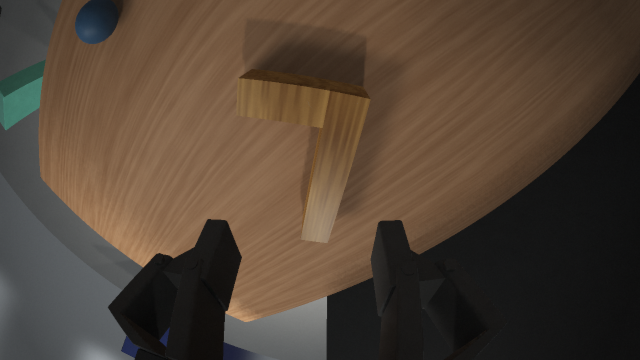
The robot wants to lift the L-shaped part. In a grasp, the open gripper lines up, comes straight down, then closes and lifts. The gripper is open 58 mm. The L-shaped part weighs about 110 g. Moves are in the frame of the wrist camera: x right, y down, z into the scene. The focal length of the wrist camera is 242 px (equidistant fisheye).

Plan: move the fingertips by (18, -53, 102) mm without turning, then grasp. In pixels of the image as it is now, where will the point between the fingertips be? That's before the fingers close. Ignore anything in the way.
(333, 146)

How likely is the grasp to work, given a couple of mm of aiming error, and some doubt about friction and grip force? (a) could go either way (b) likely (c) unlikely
b
